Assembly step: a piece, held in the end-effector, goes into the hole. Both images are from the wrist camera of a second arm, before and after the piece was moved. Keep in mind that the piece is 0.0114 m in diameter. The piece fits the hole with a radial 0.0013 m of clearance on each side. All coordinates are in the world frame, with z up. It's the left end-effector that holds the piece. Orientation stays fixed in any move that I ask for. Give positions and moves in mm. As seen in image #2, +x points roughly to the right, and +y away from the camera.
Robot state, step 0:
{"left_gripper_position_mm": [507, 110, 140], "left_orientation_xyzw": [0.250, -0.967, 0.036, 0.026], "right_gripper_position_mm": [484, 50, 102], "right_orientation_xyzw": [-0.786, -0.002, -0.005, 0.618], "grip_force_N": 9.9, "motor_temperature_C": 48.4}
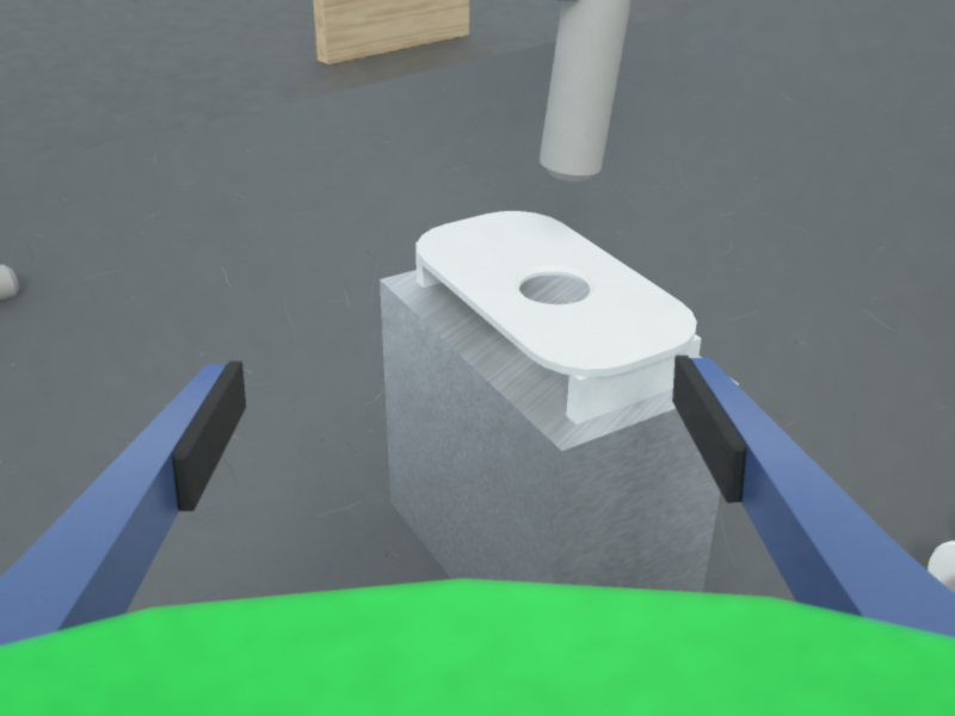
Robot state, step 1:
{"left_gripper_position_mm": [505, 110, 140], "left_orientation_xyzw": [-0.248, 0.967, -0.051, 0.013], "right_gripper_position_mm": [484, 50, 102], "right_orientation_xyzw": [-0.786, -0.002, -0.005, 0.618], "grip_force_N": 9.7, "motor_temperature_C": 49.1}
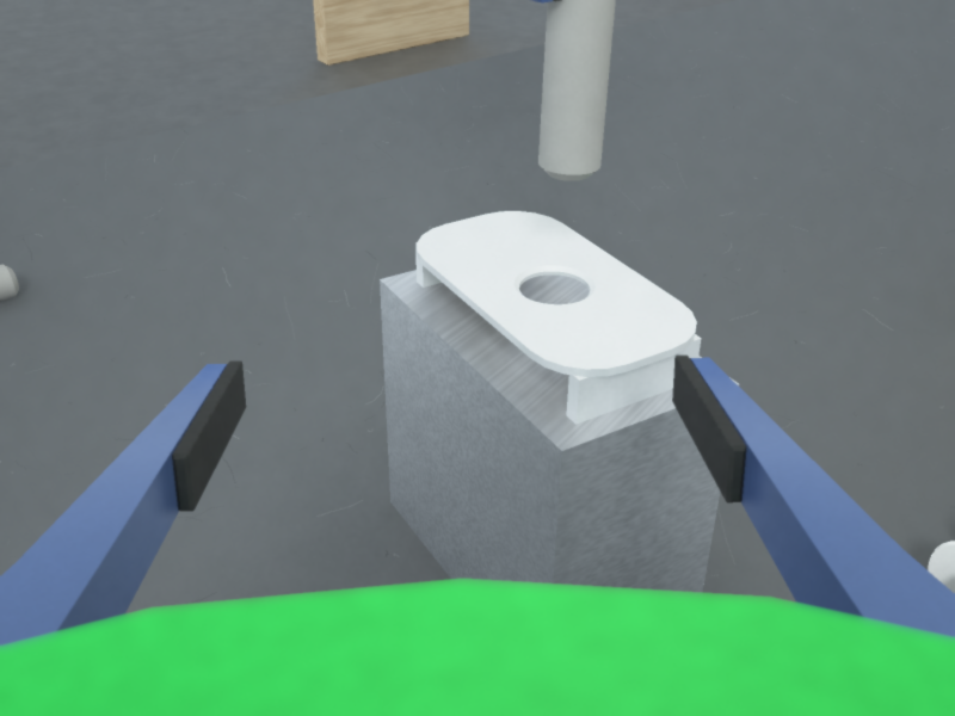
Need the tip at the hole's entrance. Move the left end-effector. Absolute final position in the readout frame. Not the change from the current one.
[504, 112, 116]

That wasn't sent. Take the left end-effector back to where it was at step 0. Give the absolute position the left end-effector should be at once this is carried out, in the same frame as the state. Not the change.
[507, 110, 140]

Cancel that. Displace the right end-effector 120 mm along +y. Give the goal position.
[484, 170, 102]
